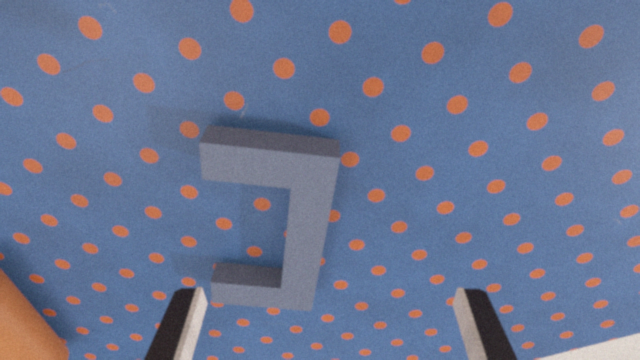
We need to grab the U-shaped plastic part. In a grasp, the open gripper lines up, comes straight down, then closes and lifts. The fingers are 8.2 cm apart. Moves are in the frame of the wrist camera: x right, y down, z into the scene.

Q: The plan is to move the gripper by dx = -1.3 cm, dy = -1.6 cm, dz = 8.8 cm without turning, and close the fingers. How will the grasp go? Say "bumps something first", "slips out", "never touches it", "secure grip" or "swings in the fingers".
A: secure grip
